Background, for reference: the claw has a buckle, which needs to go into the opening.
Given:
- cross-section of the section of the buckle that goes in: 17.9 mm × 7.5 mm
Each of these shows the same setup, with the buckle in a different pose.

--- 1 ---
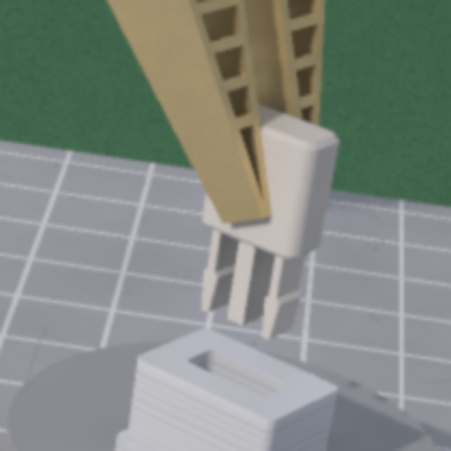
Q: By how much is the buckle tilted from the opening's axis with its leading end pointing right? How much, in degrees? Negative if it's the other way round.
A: 0
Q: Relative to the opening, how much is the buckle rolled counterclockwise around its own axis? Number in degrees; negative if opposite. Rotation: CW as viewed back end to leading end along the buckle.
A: 0
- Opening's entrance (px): [237, 372]
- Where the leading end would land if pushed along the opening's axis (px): [237, 372]

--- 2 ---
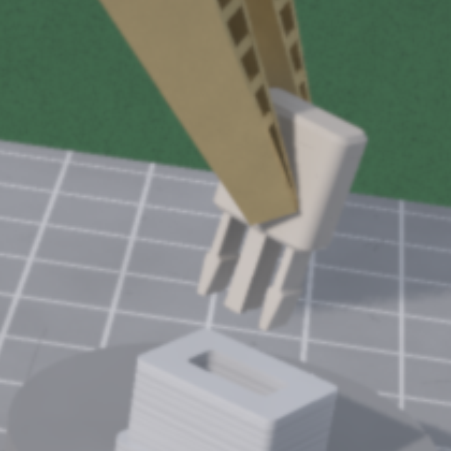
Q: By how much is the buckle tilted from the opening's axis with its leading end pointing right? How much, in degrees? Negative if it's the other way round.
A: -9
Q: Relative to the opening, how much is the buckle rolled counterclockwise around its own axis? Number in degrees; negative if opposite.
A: 2
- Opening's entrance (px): [237, 372]
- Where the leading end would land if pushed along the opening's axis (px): [229, 383]
